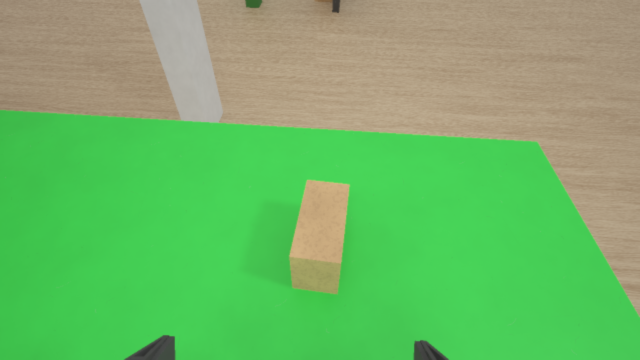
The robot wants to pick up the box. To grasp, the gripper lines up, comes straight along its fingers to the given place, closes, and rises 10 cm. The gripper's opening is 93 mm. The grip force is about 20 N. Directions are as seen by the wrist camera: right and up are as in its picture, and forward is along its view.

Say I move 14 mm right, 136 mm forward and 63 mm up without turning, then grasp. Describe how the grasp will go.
The fingers miss it, and close on air.

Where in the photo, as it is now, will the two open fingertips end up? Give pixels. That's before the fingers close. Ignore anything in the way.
(267, 183) and (383, 185)

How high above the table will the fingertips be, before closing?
72 mm
